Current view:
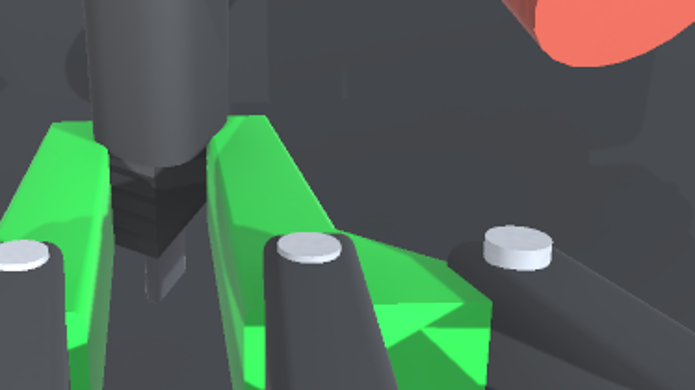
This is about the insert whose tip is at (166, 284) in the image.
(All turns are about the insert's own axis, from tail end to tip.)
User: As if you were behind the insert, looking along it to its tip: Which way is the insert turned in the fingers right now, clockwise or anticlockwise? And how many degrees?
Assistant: clockwise, 30 degrees

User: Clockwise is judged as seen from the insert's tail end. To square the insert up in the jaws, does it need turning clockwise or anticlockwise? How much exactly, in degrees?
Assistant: anticlockwise, 30 degrees

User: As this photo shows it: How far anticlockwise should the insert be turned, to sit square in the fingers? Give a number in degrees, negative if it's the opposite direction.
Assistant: 30
